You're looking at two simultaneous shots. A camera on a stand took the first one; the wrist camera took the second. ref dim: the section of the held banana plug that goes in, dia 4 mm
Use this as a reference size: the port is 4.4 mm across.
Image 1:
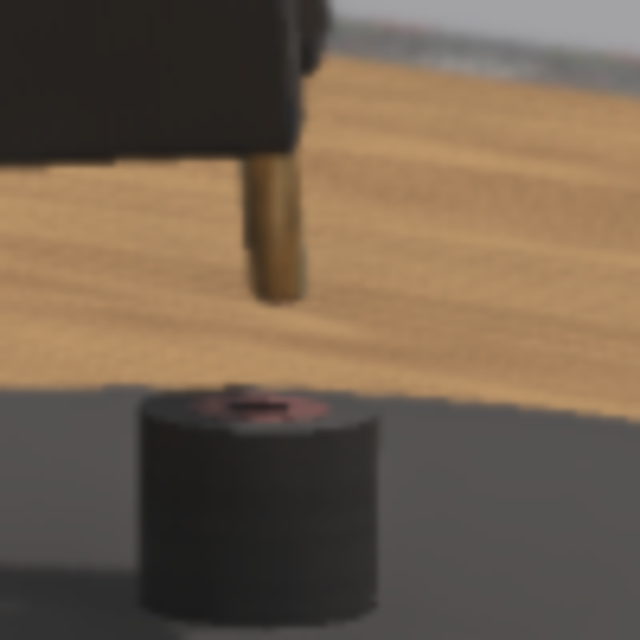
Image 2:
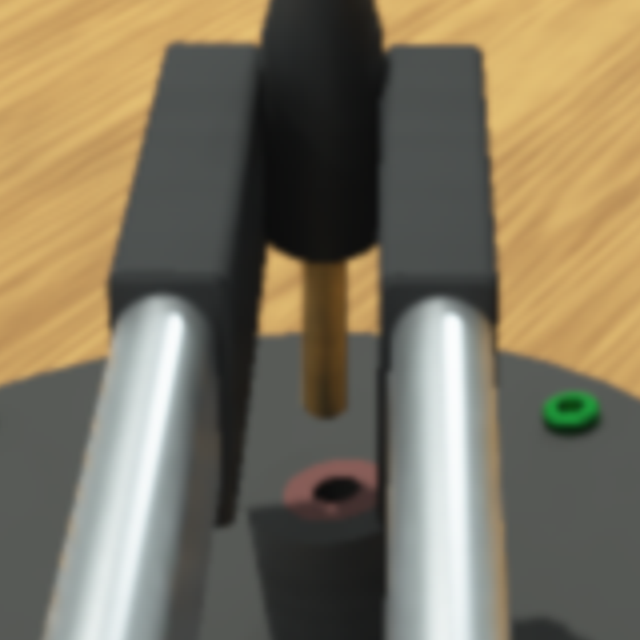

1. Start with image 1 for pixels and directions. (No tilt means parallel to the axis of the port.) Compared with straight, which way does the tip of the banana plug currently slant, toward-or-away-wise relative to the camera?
Away from the camera
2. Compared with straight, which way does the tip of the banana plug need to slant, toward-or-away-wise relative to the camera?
Toward the camera
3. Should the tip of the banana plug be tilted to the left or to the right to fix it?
The tip should be tilted to the left.
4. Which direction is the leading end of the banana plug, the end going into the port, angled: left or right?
right
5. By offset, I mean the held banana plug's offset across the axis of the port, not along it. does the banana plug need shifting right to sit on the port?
no
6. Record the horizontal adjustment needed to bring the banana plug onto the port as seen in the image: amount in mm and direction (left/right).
1.3 mm left
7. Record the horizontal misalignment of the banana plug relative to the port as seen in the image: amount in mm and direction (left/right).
1.3 mm right
